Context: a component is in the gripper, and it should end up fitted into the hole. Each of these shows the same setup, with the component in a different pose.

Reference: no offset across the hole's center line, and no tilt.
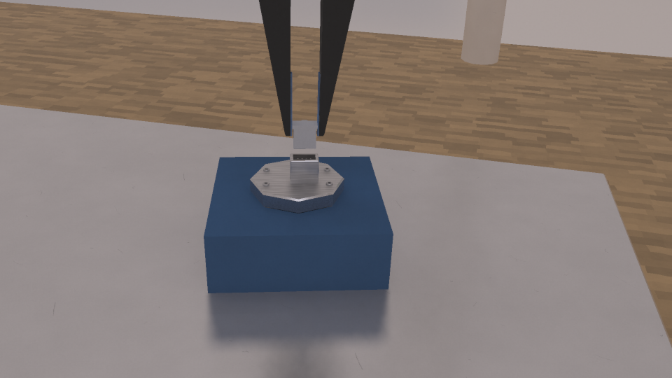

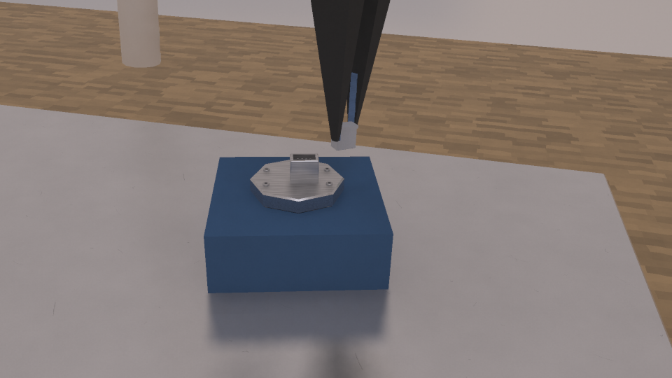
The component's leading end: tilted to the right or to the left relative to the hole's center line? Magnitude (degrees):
1° left
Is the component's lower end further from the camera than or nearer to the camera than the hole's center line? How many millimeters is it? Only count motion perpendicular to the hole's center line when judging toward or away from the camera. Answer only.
13.5 mm further
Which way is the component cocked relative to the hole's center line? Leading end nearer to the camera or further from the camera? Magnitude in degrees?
2° nearer
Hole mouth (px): x=304, y=157

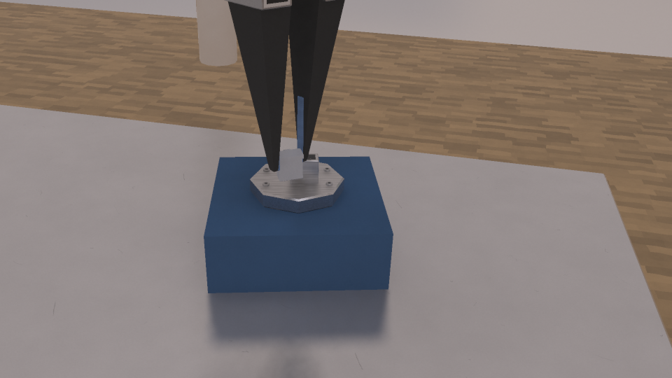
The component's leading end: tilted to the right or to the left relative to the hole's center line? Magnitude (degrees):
2° right
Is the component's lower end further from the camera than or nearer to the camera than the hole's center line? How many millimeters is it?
28.2 mm nearer
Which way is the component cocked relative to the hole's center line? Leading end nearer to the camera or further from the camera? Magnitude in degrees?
5° further
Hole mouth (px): x=304, y=157

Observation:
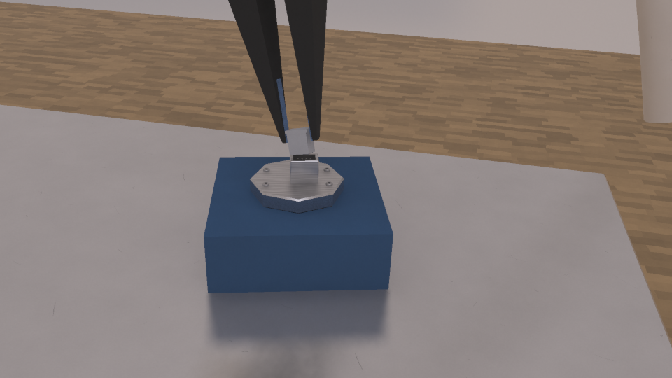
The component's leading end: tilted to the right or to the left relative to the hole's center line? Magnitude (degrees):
9° right
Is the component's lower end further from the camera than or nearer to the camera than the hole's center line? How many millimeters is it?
1.1 mm nearer
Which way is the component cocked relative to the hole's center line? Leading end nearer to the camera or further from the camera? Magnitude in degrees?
15° nearer
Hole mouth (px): x=304, y=157

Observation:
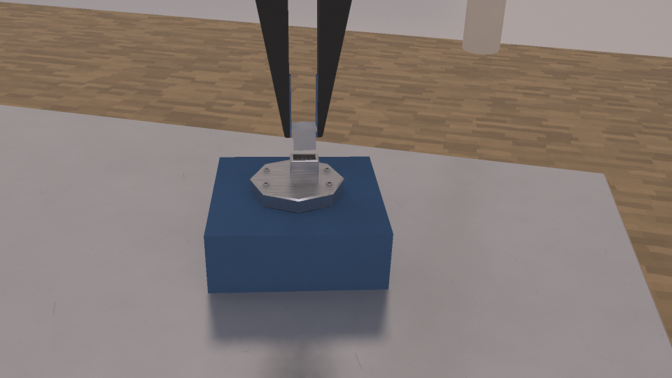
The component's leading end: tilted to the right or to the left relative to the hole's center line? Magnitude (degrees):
2° right
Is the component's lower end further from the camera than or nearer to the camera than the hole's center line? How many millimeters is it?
1.6 mm further
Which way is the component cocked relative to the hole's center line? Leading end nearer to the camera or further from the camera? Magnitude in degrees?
9° further
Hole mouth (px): x=304, y=157

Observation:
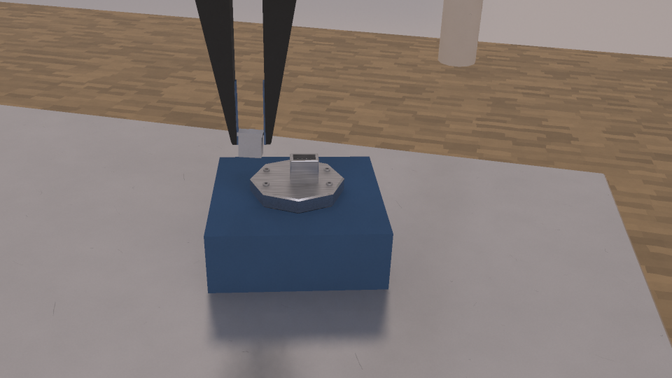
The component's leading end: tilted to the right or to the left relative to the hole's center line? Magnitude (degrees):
2° left
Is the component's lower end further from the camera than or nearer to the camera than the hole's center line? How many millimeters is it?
6.0 mm nearer
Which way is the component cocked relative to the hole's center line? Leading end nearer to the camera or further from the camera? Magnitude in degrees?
5° nearer
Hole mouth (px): x=304, y=157

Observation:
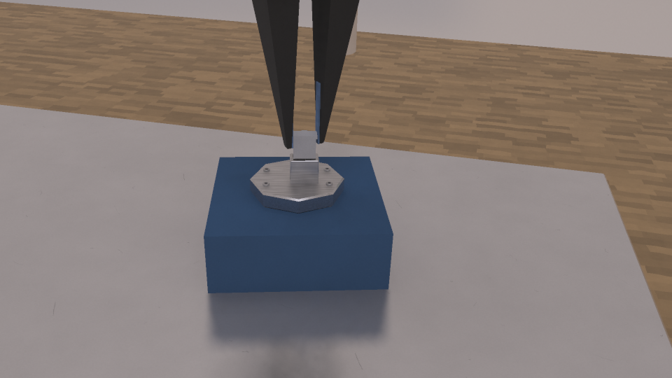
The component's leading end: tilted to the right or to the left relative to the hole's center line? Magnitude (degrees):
0°
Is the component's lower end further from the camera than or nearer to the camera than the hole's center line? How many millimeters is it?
0.0 mm
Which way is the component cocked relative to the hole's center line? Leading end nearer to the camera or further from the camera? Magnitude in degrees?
0°
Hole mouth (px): x=304, y=157
